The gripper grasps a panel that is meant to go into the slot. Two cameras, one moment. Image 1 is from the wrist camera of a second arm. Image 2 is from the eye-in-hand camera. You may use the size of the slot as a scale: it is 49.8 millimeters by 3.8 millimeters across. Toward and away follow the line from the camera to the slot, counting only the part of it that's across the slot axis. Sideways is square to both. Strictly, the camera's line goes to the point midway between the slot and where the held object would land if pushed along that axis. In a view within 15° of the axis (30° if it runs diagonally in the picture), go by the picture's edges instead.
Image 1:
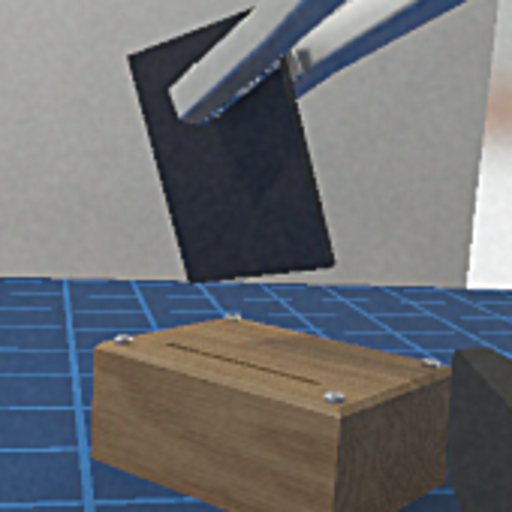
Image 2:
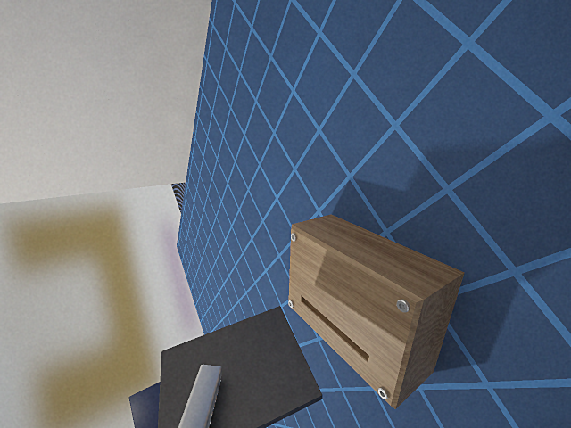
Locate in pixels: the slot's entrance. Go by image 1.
(240, 362)

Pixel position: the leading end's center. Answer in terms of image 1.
(257, 275)

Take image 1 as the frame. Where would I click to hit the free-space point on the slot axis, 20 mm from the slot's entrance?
(245, 286)

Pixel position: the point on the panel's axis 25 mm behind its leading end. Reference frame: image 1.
(232, 179)

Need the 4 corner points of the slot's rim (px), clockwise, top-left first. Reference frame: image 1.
(165, 344), (174, 342), (324, 381), (315, 384)

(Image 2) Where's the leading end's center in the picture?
(298, 344)

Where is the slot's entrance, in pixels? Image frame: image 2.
(329, 324)

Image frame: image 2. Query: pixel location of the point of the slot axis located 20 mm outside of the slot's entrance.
(299, 341)

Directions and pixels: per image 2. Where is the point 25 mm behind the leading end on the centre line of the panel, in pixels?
(246, 366)

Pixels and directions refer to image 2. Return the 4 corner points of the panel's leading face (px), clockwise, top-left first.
(280, 305), (322, 394), (322, 398), (281, 309)

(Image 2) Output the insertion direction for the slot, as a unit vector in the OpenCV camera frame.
[0.82, -0.18, 0.54]

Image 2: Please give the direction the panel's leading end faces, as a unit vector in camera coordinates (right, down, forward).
[0.93, -0.27, 0.26]

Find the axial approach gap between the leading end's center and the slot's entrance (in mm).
23.0

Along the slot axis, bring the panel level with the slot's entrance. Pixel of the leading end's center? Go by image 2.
(333, 324)

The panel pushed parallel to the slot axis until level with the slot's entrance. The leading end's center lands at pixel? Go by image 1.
(252, 362)

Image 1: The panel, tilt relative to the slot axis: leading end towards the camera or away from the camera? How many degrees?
1° towards

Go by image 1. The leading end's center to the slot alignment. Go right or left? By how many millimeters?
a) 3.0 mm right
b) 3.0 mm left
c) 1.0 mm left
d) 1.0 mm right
b

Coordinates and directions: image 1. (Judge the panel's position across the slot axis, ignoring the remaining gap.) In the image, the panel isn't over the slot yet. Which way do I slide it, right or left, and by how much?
Left, 3.0 mm

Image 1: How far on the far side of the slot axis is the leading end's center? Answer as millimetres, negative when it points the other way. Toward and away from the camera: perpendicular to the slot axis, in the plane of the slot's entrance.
-0.1

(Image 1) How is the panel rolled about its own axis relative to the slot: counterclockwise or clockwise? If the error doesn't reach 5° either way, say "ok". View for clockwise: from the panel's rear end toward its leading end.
ok
